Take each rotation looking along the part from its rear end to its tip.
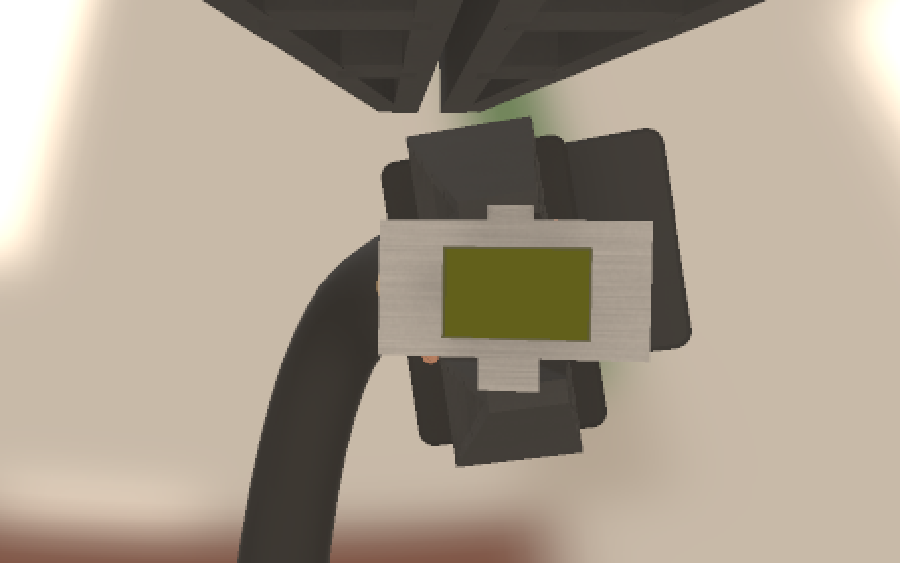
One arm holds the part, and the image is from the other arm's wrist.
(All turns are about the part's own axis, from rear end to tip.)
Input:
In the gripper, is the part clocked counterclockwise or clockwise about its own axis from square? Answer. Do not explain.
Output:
counterclockwise
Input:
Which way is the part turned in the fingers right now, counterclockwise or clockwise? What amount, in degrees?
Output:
9.4° counterclockwise
